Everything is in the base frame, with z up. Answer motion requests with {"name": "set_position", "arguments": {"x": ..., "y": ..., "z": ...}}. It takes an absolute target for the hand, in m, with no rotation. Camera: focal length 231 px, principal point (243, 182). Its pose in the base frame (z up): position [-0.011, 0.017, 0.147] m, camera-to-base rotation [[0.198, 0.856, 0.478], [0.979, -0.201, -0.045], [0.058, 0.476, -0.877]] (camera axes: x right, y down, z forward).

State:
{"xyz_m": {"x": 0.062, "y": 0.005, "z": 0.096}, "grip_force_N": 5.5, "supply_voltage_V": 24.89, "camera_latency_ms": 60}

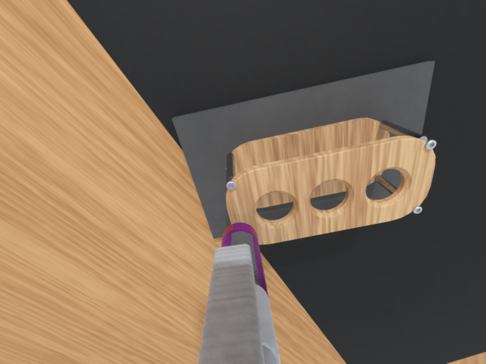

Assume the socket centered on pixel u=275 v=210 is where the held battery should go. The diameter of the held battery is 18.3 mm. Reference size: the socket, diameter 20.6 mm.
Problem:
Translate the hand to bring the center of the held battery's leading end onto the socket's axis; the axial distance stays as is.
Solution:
{"name": "set_position", "arguments": {"x": 0.055, "y": 0.026, "z": 0.096}}

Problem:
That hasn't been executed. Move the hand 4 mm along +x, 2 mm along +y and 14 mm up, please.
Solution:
{"name": "set_position", "arguments": {"x": 0.066, "y": 0.007, "z": 0.110}}
